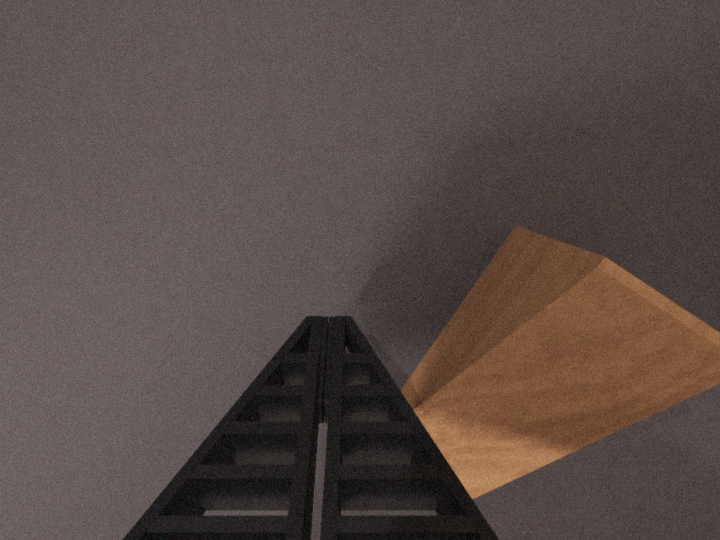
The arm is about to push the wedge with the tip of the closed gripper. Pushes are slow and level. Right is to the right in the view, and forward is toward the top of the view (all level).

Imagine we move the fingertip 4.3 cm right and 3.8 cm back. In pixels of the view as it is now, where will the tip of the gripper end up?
(498, 465)

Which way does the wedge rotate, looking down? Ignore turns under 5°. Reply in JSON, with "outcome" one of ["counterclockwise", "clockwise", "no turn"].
{"outcome": "counterclockwise"}

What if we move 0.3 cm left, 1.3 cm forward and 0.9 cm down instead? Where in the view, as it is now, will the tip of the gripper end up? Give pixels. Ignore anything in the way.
(318, 269)

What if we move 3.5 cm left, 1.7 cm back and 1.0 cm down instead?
(205, 375)

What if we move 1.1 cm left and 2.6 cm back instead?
(285, 425)

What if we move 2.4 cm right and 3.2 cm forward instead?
(434, 195)
